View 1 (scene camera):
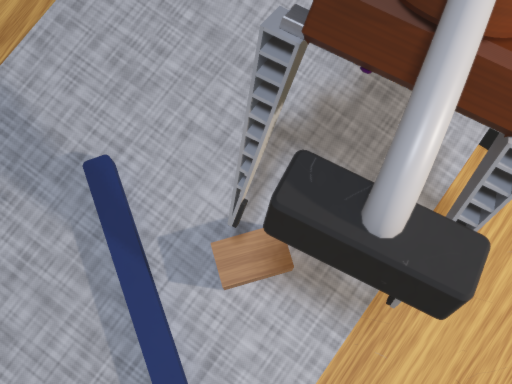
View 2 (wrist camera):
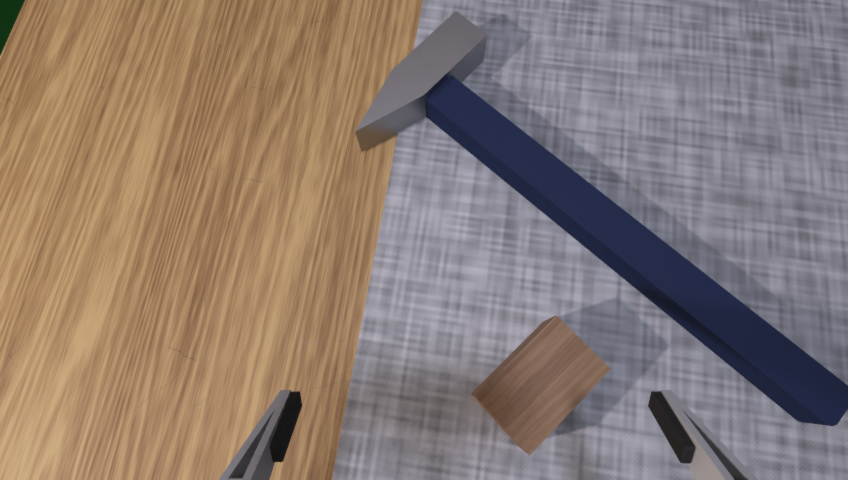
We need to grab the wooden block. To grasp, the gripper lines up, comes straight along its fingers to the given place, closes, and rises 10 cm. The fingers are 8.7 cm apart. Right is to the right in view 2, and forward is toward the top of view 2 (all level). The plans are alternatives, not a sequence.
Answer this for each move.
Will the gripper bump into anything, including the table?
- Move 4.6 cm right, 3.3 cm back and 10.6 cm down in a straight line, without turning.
Yes.
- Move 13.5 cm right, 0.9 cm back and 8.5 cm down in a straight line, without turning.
No.
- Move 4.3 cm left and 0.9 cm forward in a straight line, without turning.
No.
